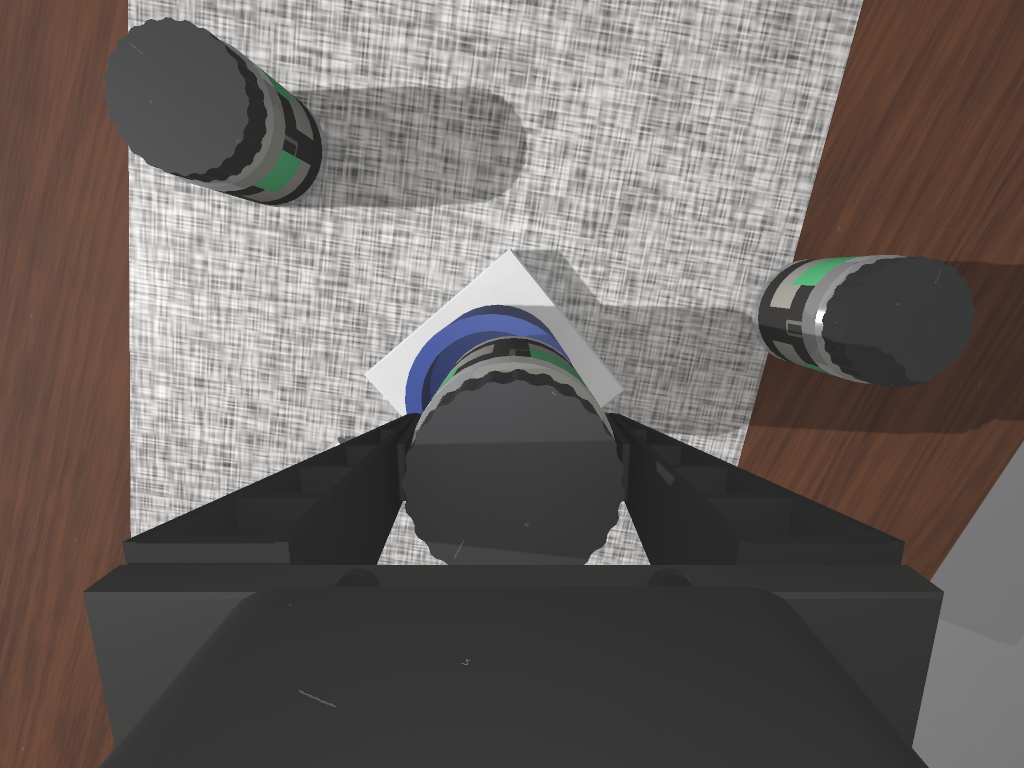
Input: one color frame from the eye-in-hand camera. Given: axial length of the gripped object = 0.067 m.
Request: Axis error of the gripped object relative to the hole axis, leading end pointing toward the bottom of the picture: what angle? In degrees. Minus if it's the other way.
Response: 0.0
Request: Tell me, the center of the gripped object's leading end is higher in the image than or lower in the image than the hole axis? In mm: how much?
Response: 0 mm
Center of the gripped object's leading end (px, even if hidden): [513, 406]
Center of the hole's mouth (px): [492, 402]
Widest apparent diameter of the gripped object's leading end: 131 px
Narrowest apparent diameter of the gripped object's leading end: 126 px
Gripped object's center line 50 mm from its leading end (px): [513, 459]
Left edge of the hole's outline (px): [421, 402]
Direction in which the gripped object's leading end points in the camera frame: [0.00, -0.21, 0.98]
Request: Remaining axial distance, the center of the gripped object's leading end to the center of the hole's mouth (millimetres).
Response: Can't tell exactly from nearly end-on: probably 0 to 8 mm. A side view would settle it.
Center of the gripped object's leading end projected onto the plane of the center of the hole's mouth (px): [513, 403]
